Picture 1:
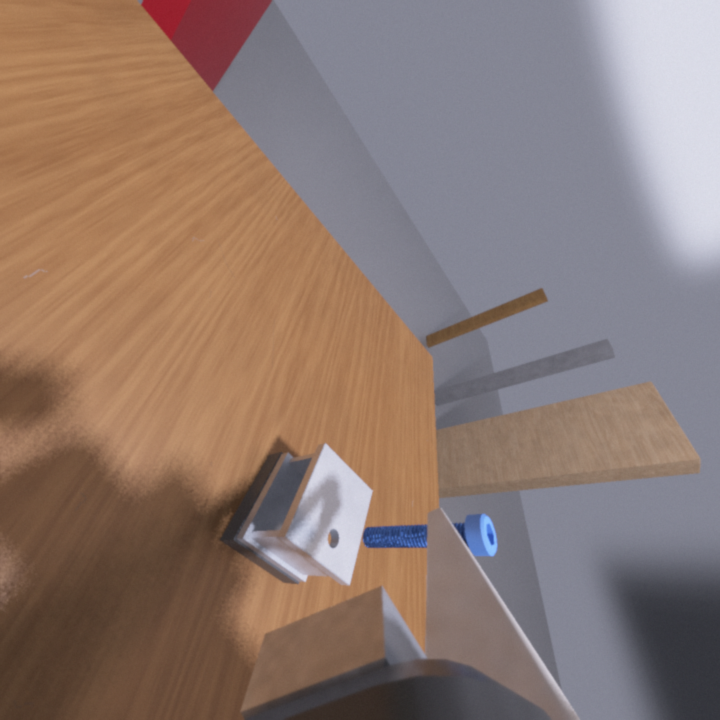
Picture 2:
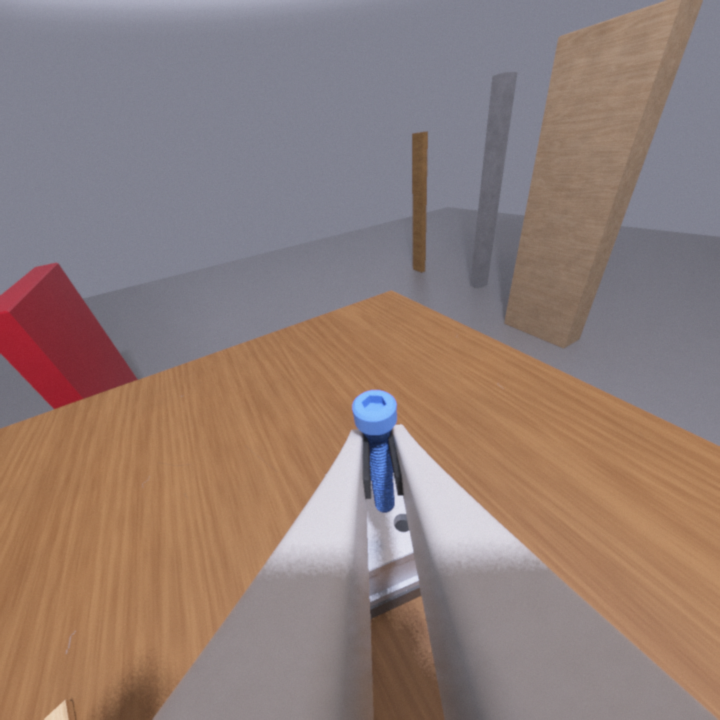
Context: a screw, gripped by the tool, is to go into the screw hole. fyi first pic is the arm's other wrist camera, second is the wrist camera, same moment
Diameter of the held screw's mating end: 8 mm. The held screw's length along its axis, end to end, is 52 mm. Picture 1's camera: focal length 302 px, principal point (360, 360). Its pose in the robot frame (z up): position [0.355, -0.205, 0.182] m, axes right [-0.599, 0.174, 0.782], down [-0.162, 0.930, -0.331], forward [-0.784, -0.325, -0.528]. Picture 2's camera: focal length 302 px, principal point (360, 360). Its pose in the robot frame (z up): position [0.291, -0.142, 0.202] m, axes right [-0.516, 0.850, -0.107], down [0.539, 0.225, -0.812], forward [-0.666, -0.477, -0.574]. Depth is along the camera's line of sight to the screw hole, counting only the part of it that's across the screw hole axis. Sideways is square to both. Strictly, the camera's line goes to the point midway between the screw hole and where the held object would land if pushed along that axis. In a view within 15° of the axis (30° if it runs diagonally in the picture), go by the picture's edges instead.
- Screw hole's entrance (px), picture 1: (333, 538)
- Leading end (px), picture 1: (367, 537)
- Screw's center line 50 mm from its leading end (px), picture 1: (484, 534)
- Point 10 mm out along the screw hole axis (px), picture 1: (348, 538)
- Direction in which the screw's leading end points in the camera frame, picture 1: [-0.78, 0.33, 0.53]
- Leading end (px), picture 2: (384, 503)
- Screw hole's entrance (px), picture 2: (402, 522)
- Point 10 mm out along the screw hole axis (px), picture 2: (402, 510)
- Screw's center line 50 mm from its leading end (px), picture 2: (374, 408)
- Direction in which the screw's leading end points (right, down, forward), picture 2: [0.11, 0.81, 0.57]
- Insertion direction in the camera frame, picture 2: [0.11, 0.81, 0.57]
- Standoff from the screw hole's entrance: 28.6 mm
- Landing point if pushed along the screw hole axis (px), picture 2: (388, 538)
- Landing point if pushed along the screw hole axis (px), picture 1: (320, 538)
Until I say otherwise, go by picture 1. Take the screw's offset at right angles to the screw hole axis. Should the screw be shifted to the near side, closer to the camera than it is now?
No
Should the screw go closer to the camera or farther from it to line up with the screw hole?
Farther
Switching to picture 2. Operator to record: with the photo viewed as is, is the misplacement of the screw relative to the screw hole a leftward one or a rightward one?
Leftward
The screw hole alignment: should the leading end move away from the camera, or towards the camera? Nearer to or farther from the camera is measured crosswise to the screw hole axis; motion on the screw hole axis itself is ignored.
Away
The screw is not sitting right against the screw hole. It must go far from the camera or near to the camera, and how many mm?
Far from the camera, by 6.7 mm.
